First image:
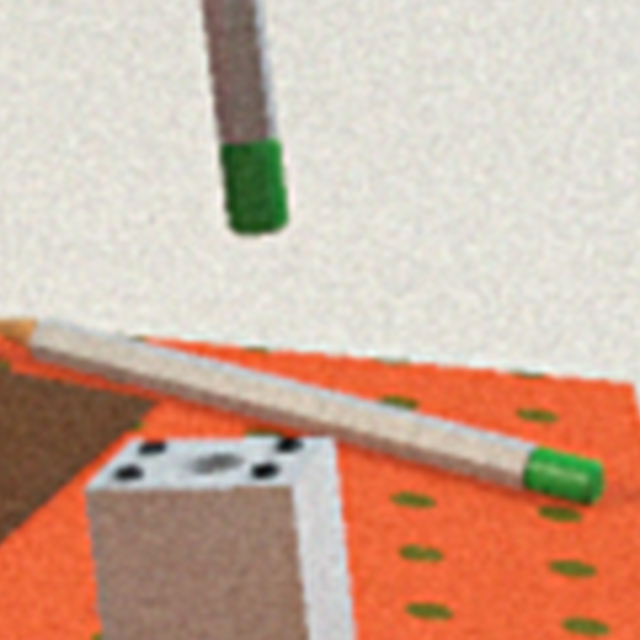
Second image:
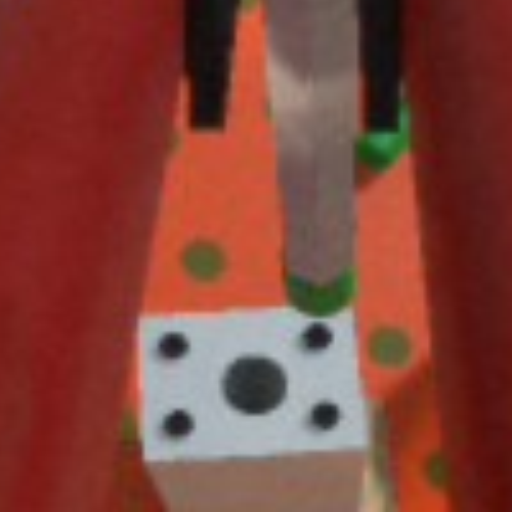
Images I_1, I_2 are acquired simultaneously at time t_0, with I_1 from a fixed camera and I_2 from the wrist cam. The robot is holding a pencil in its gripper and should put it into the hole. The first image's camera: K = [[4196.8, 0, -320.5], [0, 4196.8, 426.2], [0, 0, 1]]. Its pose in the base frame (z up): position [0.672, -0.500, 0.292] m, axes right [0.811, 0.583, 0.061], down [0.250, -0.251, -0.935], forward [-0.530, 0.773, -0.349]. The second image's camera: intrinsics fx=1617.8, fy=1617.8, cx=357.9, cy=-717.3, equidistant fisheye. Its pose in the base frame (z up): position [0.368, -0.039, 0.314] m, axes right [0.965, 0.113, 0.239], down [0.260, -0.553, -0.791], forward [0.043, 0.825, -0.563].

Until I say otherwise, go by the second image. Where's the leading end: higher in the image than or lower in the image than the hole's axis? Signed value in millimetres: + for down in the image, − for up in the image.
-5.3
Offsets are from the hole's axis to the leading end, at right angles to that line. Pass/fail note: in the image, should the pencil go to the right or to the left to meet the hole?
To the left
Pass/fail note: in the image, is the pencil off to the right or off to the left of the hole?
Off to the right
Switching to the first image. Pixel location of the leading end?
[259, 230]
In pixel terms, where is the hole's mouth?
[212, 463]
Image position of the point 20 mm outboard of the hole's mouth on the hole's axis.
[197, 336]
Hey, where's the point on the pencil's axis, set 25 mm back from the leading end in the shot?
[239, 65]
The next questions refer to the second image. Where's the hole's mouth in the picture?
[254, 384]
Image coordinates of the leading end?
[319, 287]
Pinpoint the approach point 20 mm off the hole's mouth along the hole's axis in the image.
[249, 351]
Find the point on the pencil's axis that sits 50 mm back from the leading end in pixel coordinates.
[312, 143]
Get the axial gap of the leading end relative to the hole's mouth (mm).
34.8 mm
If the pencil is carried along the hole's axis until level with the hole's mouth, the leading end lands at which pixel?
[319, 353]
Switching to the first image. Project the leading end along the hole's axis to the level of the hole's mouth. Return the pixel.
[284, 453]
